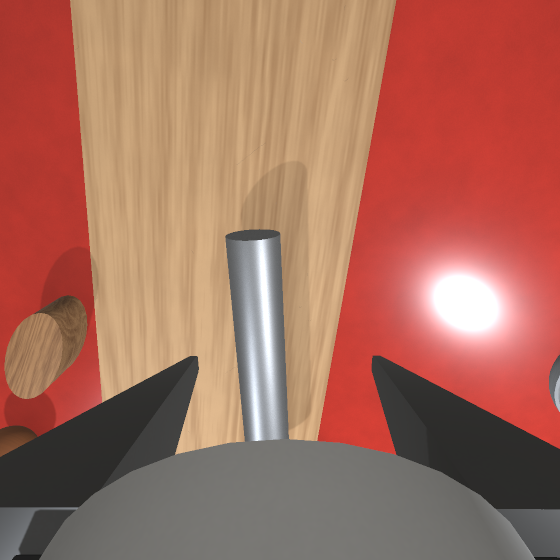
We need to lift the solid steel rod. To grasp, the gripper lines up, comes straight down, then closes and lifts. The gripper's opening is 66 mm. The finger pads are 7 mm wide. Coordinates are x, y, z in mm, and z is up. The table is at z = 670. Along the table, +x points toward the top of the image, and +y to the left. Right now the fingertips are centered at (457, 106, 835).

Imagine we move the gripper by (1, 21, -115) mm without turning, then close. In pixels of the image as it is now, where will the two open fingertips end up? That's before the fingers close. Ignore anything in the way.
(207, 269) and (301, 268)

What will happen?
The fingers miss it, and close on air.

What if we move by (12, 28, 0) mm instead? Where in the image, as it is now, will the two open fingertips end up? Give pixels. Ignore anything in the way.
(120, 334) and (298, 333)

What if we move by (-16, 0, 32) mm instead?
(177, 465) and (392, 466)
